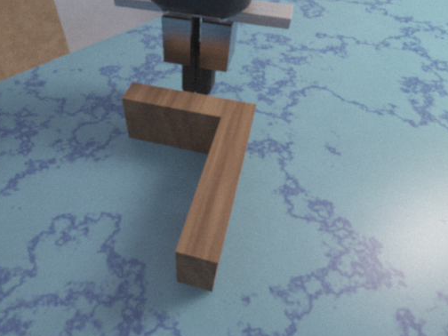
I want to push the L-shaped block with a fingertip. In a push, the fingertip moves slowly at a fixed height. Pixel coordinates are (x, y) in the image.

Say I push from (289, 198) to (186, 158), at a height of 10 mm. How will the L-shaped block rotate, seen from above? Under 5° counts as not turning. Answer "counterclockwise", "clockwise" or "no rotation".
no rotation
